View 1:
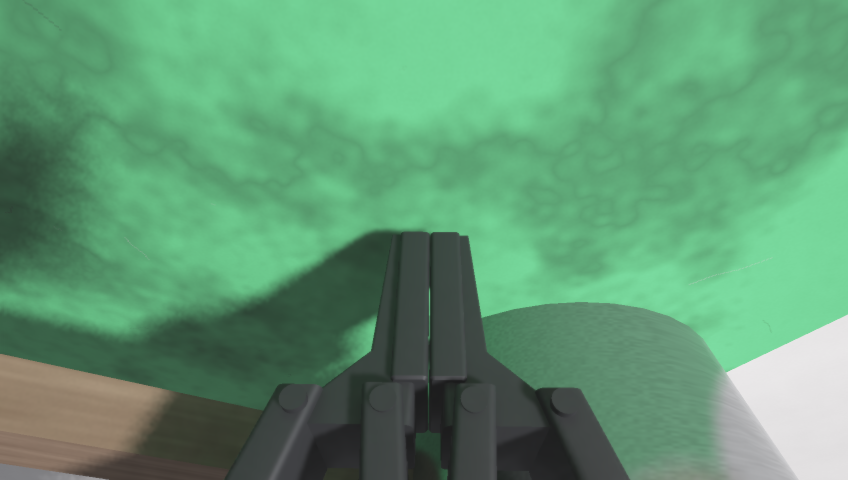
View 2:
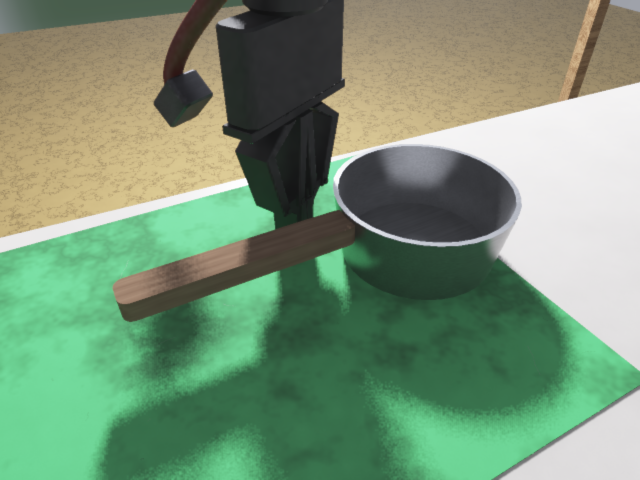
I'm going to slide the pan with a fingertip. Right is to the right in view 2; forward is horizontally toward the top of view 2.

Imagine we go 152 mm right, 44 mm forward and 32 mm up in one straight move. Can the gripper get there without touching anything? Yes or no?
No
